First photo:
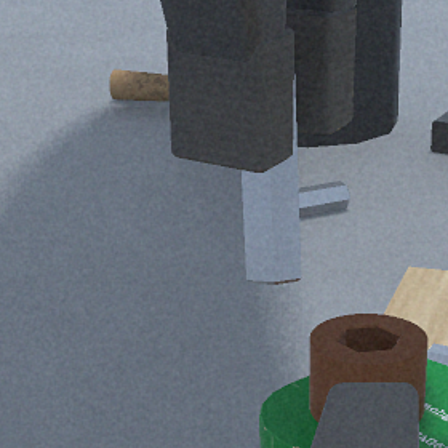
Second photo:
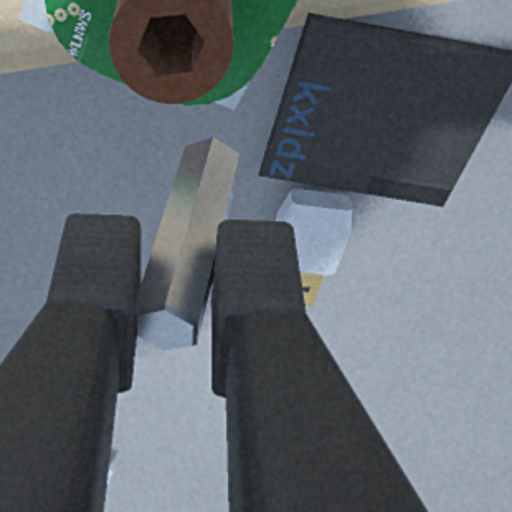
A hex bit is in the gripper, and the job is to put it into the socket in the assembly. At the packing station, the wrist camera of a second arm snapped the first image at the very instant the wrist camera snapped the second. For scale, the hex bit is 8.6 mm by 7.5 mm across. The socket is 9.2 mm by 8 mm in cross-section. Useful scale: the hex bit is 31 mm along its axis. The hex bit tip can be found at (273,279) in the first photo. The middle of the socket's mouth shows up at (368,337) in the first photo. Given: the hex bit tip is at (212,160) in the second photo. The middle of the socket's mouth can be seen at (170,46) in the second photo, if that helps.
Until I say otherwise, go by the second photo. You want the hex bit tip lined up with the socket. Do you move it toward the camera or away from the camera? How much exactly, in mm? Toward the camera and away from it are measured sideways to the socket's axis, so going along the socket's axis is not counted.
11.7 mm toward
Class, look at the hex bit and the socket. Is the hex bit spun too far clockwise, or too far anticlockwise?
anticlockwise
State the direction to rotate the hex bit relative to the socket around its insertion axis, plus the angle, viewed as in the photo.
clockwise, 22°
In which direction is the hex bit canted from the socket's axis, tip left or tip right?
Right
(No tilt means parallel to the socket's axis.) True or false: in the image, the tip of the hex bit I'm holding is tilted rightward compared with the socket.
True
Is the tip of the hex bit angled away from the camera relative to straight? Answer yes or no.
no
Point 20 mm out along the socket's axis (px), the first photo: (372,203)
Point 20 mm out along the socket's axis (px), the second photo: (163,122)
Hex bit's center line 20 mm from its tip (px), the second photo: (183,264)
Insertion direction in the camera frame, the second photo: [0.06, -0.71, 0.70]
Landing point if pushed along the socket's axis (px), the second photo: (212,126)
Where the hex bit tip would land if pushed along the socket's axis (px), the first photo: (275,339)
